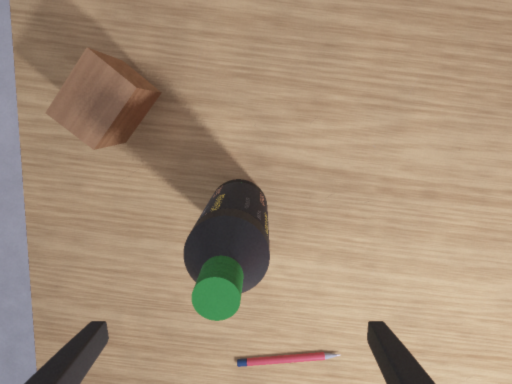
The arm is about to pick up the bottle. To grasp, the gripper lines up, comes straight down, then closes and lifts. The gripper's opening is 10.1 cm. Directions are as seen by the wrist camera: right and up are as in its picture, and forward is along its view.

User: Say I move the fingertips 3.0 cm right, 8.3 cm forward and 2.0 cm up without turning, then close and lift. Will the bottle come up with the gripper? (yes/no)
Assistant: no

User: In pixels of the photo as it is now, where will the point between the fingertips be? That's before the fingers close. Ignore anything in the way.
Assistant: [289, 242]
